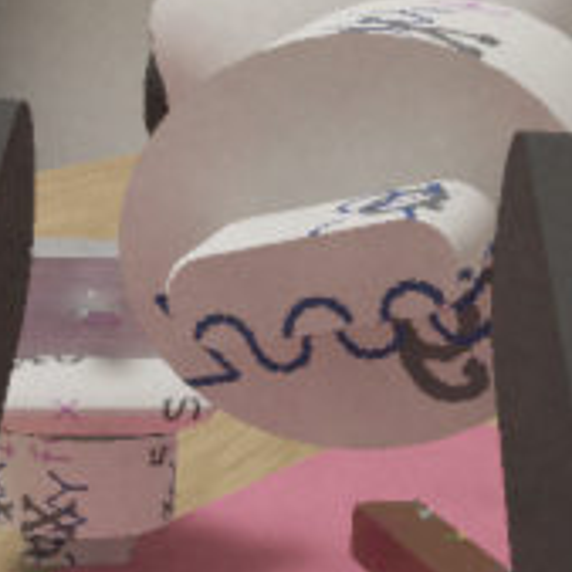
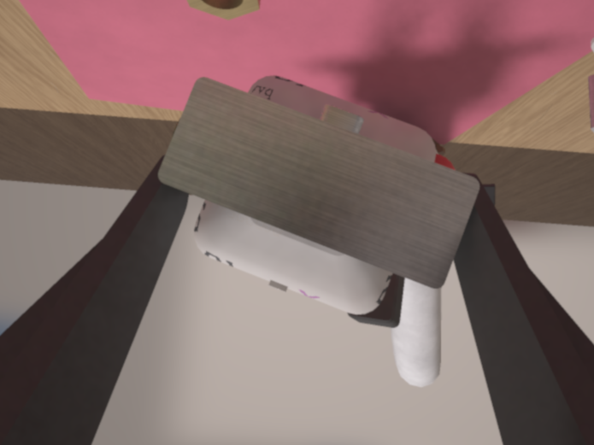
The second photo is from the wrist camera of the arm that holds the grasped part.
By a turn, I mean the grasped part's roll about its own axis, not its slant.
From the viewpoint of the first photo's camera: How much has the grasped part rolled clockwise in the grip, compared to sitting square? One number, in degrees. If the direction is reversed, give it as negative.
-17
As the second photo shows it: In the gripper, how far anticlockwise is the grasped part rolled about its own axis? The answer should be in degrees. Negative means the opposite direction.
-17
